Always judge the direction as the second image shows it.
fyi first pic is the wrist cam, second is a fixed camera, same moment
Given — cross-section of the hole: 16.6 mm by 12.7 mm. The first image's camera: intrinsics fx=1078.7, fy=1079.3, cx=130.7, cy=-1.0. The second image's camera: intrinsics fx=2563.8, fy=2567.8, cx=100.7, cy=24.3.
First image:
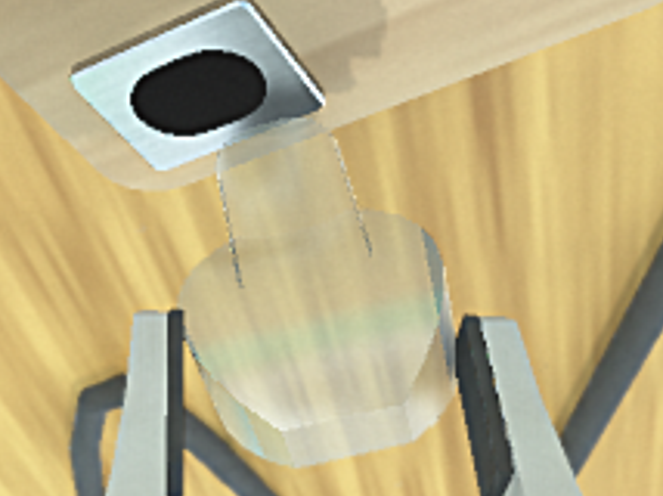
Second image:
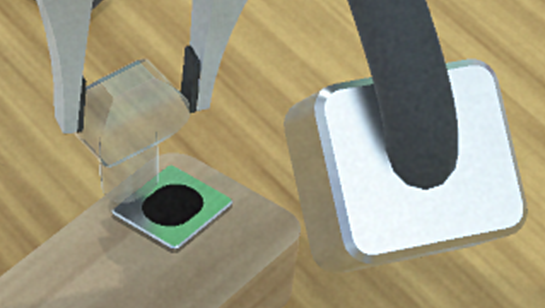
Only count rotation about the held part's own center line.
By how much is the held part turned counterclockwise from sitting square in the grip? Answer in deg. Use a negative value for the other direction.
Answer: +15

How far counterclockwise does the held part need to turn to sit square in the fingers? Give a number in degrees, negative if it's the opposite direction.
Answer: -15

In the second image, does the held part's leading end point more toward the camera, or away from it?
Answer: Away
